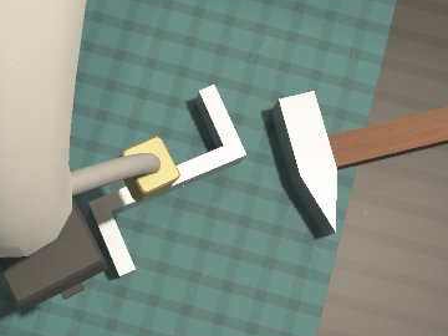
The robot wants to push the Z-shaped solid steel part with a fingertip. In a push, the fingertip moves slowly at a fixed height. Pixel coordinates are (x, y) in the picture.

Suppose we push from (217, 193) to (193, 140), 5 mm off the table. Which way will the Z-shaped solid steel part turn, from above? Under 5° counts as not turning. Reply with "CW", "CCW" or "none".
CCW
